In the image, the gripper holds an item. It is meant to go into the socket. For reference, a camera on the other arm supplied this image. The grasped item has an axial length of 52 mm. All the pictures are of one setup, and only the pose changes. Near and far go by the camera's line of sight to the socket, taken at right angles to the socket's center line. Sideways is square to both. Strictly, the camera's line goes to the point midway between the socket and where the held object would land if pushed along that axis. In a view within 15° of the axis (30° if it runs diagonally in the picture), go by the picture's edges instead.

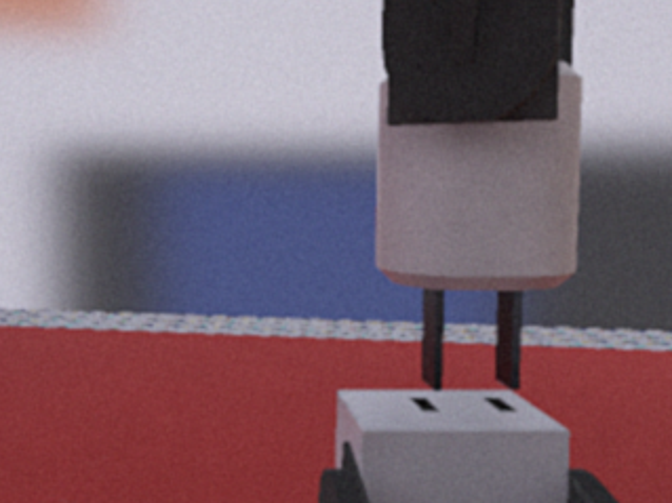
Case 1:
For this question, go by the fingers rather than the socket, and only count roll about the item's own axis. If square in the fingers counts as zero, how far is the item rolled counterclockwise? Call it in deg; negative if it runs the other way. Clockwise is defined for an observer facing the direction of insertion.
31
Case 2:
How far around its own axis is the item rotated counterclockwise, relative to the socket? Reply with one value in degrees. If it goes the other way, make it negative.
1
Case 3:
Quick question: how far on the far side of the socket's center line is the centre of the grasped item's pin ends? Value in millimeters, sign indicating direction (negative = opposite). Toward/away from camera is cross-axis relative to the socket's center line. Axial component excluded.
-1
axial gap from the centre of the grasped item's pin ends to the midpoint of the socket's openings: 3 mm

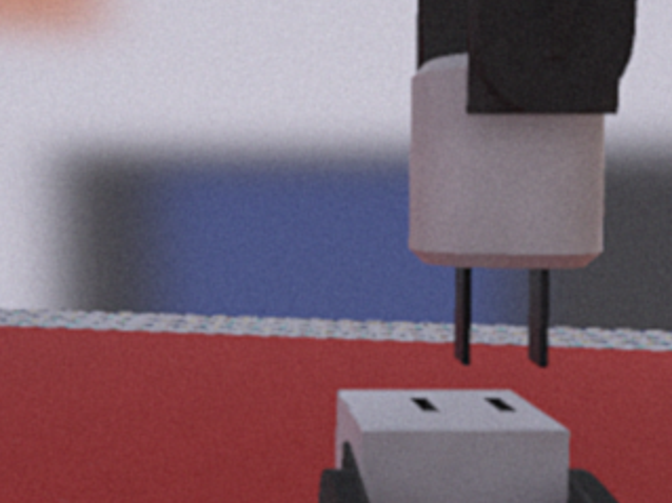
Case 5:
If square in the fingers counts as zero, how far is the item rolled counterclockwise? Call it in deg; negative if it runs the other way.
-7
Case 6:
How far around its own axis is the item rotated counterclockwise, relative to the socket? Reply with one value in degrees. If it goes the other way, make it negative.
-7
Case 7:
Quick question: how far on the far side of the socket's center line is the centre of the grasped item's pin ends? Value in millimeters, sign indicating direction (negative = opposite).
8
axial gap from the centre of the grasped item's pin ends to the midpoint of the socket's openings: 6 mm

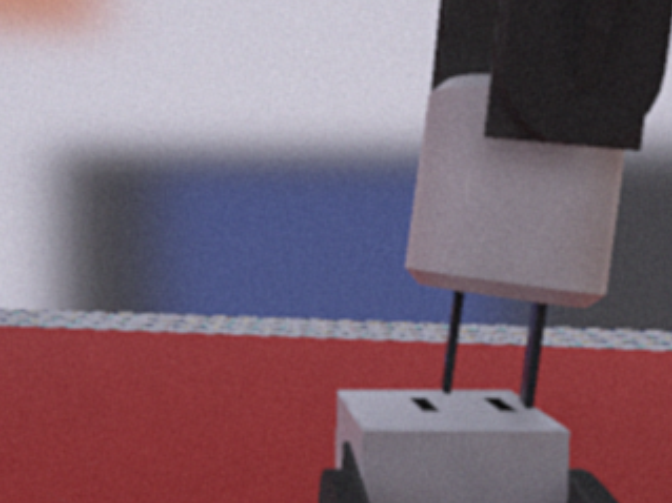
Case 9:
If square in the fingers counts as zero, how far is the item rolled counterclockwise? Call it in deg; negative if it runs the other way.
-17
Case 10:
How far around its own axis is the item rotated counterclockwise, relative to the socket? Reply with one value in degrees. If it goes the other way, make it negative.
-16
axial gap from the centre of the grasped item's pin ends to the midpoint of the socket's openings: 1 mm

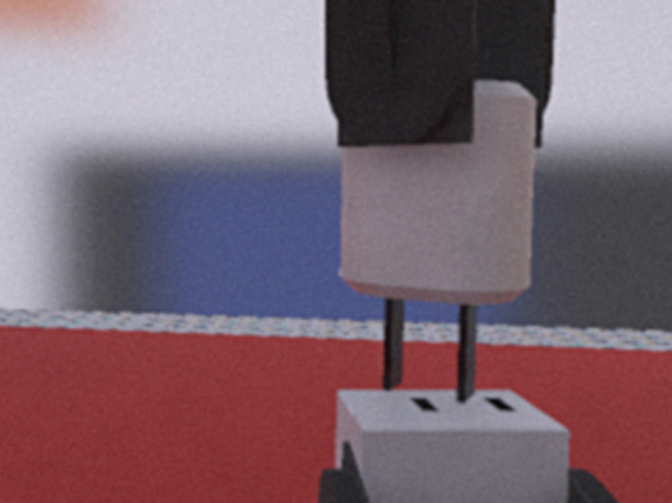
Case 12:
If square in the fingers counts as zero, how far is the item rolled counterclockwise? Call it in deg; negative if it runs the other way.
12
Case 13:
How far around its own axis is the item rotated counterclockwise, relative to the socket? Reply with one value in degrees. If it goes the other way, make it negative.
-34
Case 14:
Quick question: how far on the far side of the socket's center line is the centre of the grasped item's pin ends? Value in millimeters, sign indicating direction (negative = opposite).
3
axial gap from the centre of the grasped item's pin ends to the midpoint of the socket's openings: 1 mm

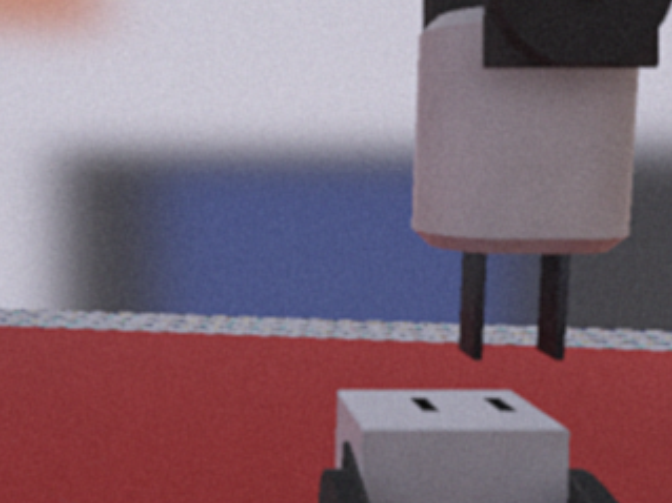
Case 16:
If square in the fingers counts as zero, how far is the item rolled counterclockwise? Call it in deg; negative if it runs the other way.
1
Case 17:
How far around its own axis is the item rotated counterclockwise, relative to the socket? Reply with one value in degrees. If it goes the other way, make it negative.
1
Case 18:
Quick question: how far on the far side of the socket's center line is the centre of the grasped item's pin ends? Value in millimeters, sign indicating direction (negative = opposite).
-5
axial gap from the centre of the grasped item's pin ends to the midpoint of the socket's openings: 10 mm

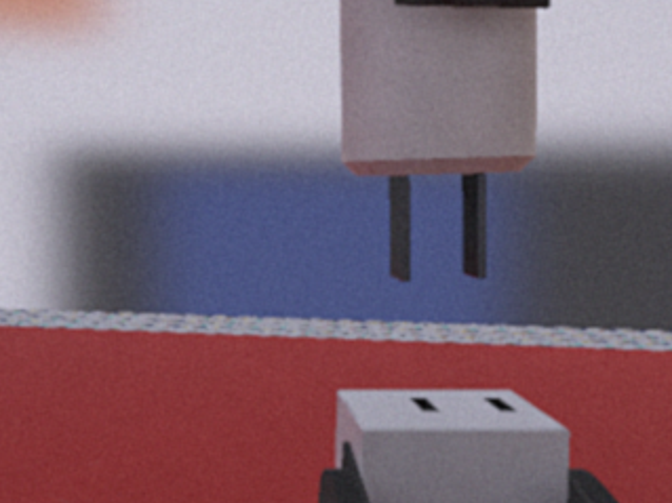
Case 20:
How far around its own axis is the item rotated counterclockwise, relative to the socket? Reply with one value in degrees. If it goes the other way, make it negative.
3
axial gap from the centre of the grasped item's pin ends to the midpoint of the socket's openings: 21 mm
